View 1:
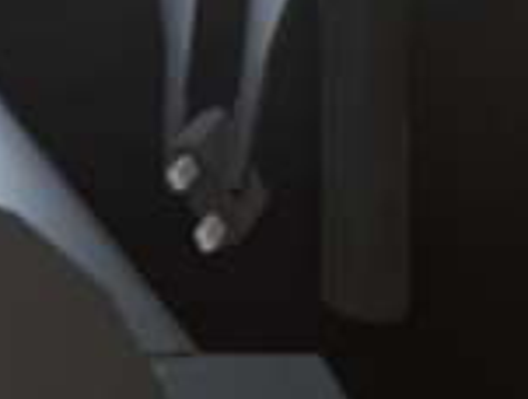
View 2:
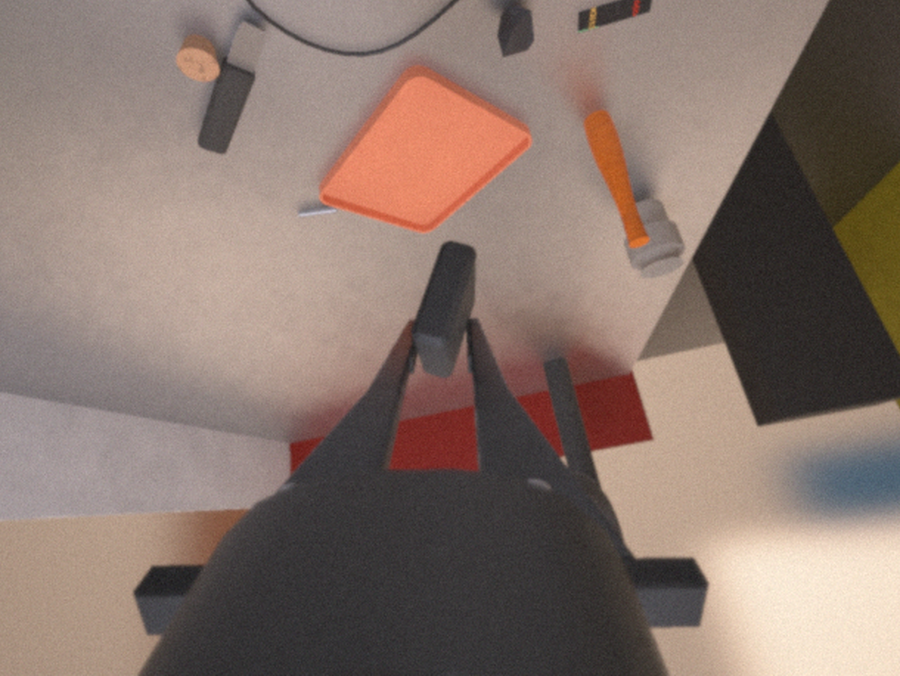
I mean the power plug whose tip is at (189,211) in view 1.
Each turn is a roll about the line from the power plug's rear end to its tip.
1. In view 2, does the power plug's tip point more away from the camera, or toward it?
Away

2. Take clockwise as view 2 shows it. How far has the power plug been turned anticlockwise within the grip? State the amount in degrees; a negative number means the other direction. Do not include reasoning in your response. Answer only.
-17.6
